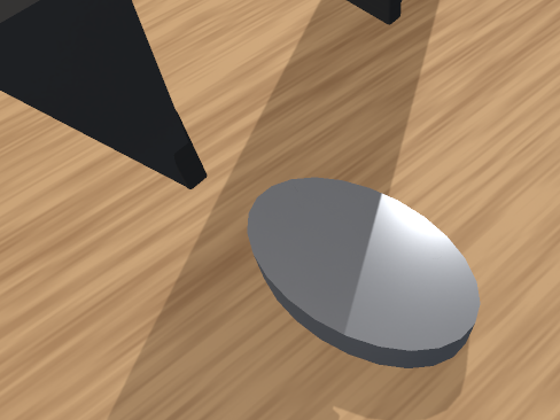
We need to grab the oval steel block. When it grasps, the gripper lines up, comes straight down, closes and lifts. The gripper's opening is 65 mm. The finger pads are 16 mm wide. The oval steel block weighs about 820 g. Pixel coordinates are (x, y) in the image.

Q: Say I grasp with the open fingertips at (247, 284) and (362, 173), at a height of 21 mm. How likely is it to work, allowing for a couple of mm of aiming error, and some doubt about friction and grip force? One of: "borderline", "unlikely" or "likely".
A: borderline
